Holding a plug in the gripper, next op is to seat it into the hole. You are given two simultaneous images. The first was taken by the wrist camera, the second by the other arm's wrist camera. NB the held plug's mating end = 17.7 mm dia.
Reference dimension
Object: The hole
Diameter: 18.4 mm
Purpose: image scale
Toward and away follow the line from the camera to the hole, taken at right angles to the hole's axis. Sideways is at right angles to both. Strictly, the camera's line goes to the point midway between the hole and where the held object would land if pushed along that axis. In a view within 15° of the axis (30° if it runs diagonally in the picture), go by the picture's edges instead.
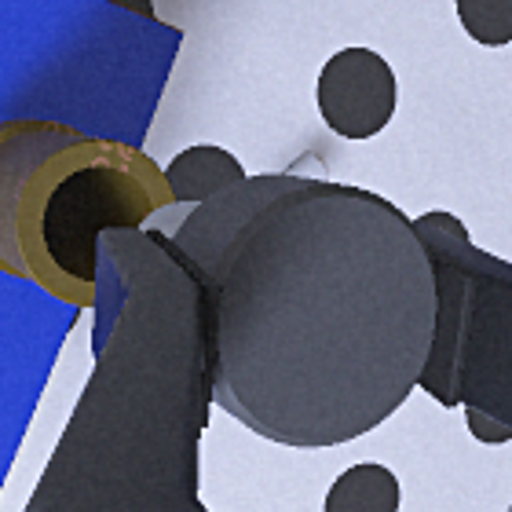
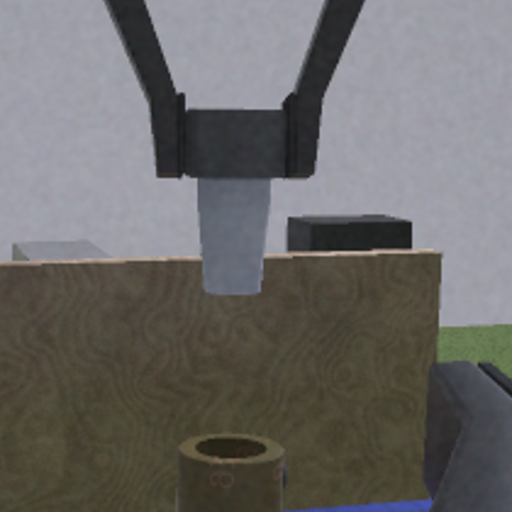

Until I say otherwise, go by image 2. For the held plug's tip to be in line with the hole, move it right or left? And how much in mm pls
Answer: right, 0.1 mm
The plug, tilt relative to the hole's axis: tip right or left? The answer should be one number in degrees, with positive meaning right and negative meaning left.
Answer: 0
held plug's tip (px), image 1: [181, 256]
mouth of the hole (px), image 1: [99, 224]
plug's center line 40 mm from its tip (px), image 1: [313, 312]
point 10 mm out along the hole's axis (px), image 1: [116, 231]
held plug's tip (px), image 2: [232, 290]
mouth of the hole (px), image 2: [230, 447]
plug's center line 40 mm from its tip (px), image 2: [234, 126]
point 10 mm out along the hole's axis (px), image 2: [231, 409]
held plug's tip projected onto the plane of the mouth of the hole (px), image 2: [230, 447]
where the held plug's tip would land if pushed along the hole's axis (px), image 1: [100, 223]
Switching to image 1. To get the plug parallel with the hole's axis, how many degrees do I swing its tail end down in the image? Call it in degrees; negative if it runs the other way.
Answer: 0
